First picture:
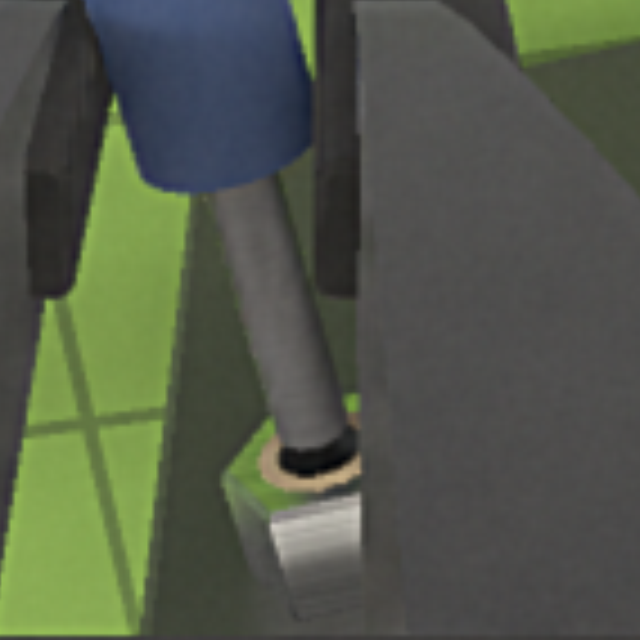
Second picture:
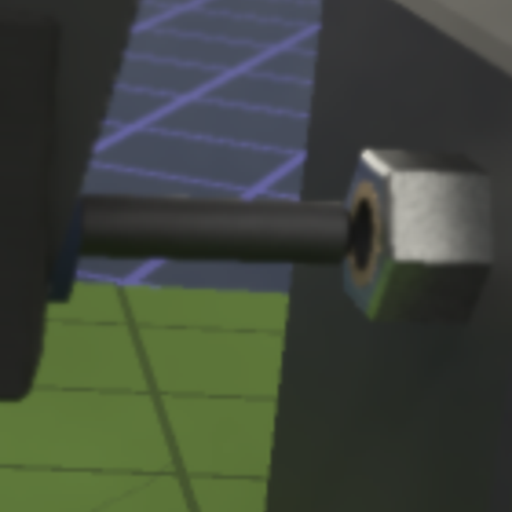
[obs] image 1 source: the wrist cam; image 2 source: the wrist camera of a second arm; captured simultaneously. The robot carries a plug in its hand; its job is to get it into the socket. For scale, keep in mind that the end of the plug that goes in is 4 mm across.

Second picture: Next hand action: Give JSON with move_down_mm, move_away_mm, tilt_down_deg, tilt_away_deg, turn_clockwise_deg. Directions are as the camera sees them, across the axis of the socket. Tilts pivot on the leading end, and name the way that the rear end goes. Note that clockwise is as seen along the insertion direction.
{"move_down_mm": 0.0, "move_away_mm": 0.0, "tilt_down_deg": 0, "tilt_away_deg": 0, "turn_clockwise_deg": 0}
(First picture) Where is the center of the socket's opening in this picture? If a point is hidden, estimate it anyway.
[320, 449]
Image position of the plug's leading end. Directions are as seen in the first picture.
[315, 434]
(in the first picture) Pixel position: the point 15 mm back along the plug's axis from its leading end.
[245, 193]
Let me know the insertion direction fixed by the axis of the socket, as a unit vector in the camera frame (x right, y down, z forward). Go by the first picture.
[0.23, 0.92, 0.32]
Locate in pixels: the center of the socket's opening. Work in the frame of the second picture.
[363, 234]
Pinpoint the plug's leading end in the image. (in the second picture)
[347, 233]
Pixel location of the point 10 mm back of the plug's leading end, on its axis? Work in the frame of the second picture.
[192, 228]
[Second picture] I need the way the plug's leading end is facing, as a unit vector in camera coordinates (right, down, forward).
[0.98, 0.01, 0.19]
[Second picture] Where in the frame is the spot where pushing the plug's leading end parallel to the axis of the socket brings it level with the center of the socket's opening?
[363, 234]
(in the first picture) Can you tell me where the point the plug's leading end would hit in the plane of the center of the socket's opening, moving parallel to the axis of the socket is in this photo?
[320, 450]
